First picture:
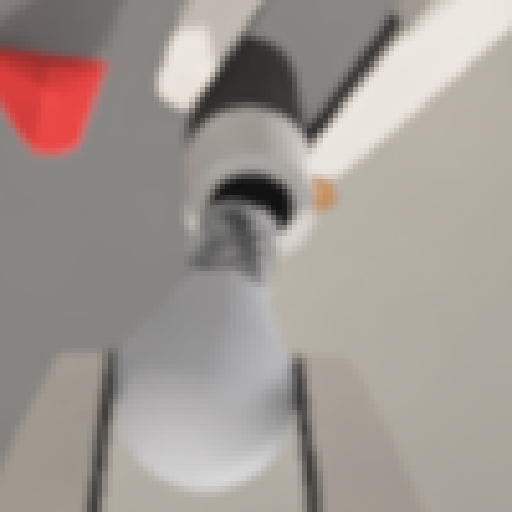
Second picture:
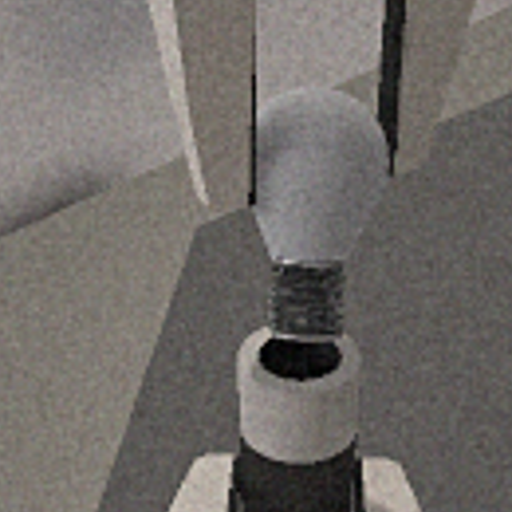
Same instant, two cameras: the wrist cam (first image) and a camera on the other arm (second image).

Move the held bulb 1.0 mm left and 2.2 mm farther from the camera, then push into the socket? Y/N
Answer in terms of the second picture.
No. That move goes the wrong way. Swing the held bulb's back end 20° closer to the camera, pivoting on its leading end. Shift the held bulb 1.0 mm left and 2.2 mm closer to the camera. Then slide it straight in.
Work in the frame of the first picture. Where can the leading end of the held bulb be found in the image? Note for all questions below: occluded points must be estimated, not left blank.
(239, 227)
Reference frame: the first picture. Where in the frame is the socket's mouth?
(250, 209)
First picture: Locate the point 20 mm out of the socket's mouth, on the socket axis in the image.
(255, 285)
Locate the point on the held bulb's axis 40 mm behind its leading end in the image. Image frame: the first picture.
(190, 455)
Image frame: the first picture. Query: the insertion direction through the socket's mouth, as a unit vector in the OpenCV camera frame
[0.04, -0.44, 0.89]
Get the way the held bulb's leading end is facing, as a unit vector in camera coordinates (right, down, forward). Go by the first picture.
[0.22, -0.68, 0.70]
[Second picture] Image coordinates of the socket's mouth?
(299, 355)
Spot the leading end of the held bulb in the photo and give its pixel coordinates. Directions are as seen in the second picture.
(306, 333)
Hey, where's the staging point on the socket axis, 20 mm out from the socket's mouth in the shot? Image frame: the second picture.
(302, 256)
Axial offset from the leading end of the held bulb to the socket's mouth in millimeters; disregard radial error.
3.2 mm
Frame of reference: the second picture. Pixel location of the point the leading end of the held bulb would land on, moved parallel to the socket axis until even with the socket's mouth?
(305, 348)
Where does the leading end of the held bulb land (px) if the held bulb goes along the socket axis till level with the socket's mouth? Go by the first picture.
(238, 215)
